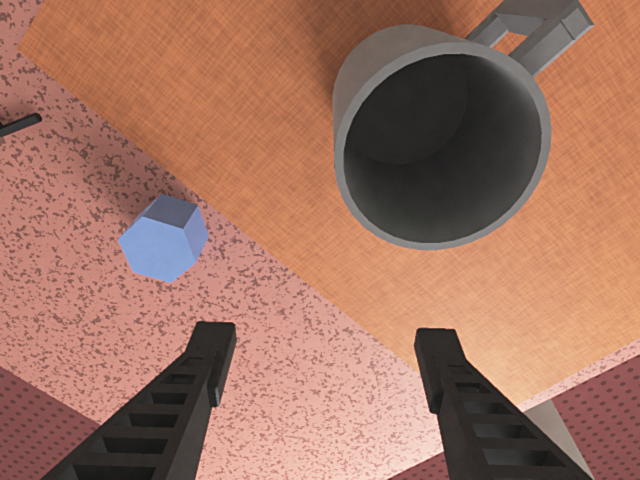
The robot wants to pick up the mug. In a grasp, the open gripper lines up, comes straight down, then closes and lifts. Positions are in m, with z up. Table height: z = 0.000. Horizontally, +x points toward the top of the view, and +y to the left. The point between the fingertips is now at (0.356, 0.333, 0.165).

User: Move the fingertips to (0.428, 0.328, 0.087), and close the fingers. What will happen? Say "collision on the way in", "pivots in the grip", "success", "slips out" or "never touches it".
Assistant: collision on the way in

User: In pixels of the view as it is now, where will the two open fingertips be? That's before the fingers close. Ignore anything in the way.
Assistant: (270, 39) and (412, 43)
